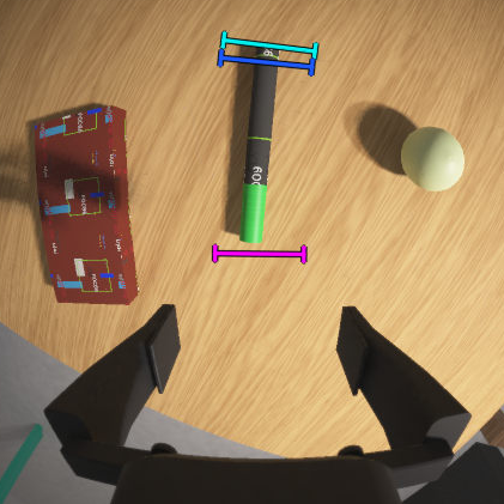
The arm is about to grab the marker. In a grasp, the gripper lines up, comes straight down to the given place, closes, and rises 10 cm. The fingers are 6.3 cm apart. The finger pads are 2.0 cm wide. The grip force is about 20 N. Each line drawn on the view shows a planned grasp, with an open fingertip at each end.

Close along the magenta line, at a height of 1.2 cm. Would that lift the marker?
No.
